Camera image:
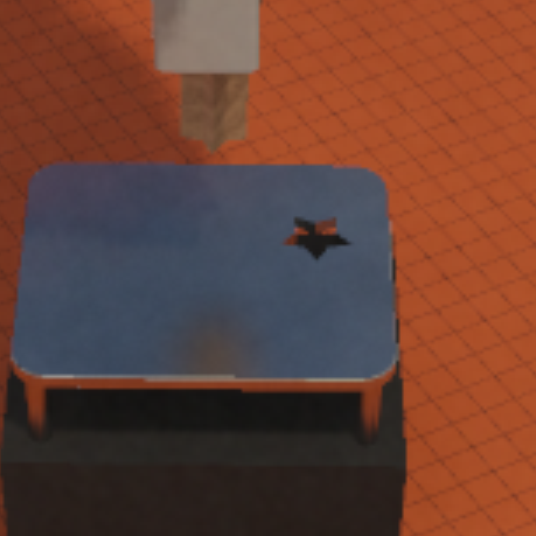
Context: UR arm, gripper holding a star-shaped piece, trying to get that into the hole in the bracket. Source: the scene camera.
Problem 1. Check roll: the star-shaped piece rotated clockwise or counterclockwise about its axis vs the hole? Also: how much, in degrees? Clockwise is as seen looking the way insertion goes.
Clockwise, 1 deg

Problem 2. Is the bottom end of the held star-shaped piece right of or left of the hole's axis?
Left

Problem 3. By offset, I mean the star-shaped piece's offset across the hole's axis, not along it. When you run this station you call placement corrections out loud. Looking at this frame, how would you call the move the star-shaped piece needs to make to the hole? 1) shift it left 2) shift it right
2

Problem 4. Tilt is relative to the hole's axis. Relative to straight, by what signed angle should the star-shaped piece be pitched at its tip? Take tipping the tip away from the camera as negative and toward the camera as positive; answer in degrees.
+7°

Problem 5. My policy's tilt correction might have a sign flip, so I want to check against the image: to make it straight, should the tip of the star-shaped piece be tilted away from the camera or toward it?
The tip should be tilted toward the camera.
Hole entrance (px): (316, 236)
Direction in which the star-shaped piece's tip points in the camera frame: [-0.02, 0.53, 0.85]
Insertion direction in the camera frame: [-0.01, 0.63, 0.78]
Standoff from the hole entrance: 28.4 mm
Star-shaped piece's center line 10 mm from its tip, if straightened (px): (213, 90)
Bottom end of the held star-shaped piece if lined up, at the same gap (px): (320, 131)
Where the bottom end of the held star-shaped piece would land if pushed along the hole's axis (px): (213, 234)
